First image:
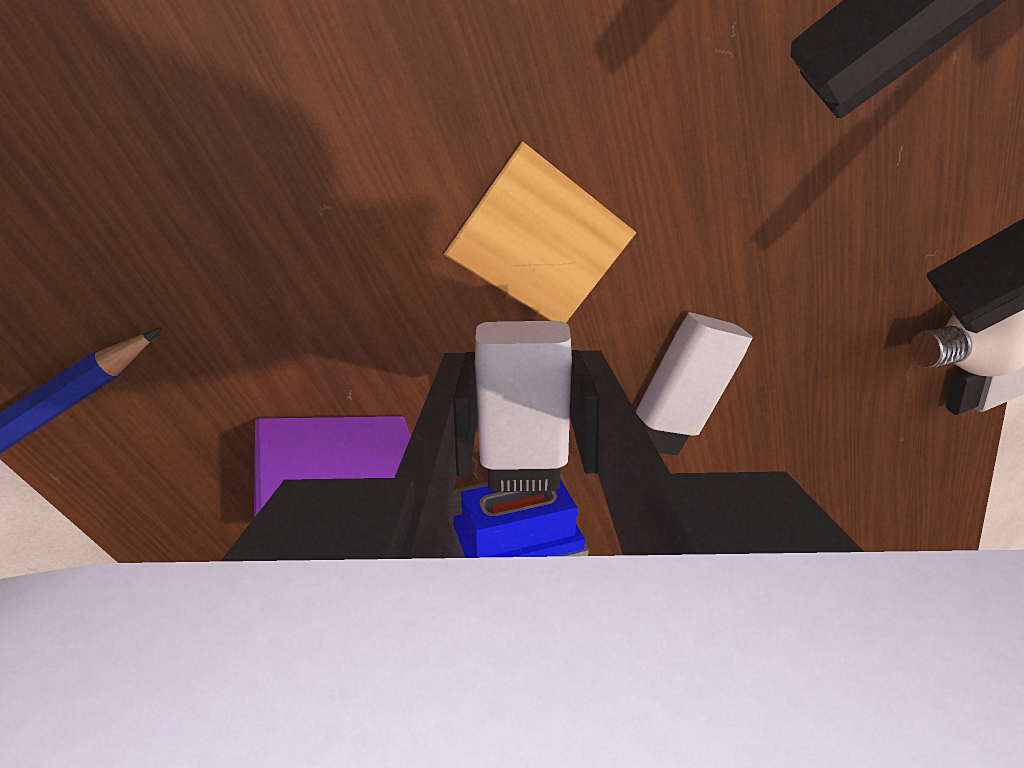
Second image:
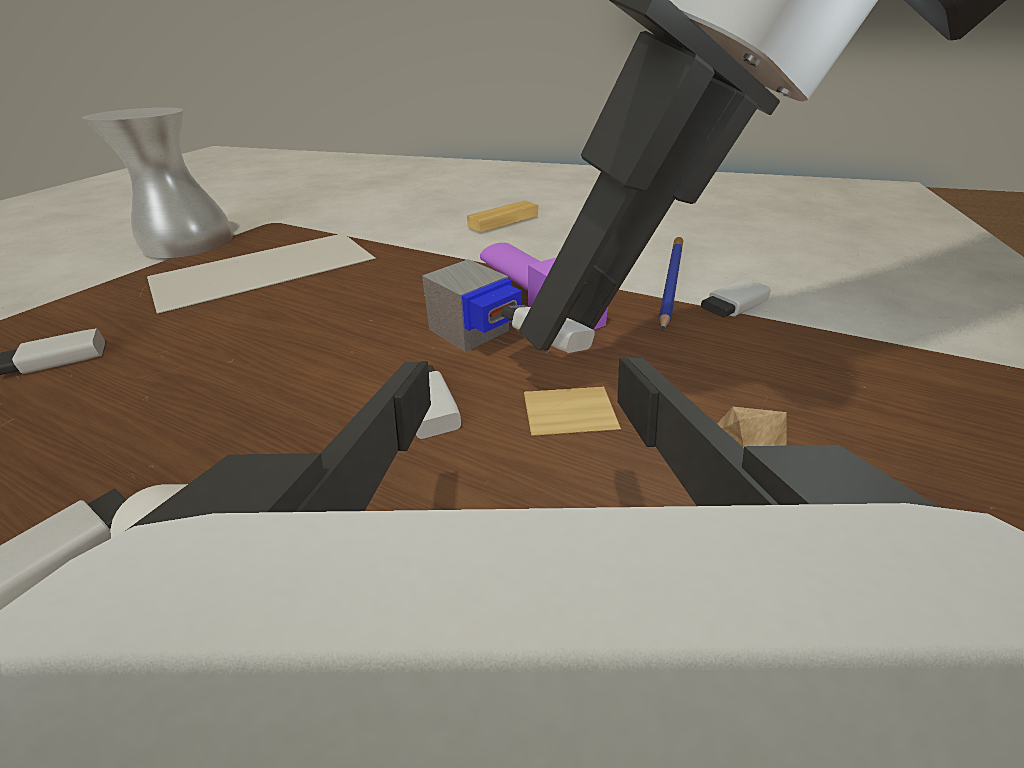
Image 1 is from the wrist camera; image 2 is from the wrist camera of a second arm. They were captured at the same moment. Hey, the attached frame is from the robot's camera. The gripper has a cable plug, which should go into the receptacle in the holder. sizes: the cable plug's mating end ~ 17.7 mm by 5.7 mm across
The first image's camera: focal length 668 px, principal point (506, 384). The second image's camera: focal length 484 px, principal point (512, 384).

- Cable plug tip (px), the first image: (524, 484)
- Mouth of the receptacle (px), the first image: (518, 499)
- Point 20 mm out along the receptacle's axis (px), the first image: (519, 437)
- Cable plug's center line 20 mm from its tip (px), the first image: (523, 419)
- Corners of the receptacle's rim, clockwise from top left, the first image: (481, 498), (547, 484), (555, 499), (488, 515)
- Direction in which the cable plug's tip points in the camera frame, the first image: [0.02, 0.83, 0.55]
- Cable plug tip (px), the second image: (513, 310)
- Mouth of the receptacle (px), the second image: (503, 311)
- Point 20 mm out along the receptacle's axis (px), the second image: (530, 325)
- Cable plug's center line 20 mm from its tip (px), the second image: (543, 324)
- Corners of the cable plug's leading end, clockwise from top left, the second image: (502, 305), (526, 304), (524, 314), (500, 316)
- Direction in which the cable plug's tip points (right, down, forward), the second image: [-0.70, -0.41, 0.58]
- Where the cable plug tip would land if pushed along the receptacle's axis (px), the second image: (502, 305)
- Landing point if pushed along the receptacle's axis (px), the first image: (523, 509)
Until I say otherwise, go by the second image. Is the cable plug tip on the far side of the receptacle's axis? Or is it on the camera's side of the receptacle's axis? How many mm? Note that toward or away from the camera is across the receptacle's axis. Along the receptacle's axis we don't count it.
2 mm to the camera's side
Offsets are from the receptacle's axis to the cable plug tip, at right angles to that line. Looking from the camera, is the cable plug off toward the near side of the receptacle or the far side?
Near side
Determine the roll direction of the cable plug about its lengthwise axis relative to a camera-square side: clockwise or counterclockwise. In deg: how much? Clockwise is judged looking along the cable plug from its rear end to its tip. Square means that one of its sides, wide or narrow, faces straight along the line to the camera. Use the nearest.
19 deg counterclockwise
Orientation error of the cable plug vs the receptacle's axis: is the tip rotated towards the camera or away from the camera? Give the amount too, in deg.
1 deg towards
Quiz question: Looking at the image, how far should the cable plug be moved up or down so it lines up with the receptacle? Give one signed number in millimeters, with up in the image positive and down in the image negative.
-3 mm
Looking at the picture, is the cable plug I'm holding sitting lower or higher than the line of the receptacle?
higher
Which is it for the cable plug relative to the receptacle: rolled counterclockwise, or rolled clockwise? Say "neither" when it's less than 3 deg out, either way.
Clockwise
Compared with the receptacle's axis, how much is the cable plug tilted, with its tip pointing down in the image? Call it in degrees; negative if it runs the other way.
1
